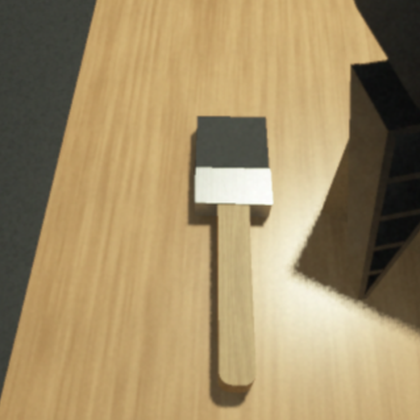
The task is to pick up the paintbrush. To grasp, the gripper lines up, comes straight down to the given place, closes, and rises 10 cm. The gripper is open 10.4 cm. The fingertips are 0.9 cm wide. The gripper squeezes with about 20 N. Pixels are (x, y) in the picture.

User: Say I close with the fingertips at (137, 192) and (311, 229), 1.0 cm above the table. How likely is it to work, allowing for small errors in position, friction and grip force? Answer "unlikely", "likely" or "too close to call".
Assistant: too close to call
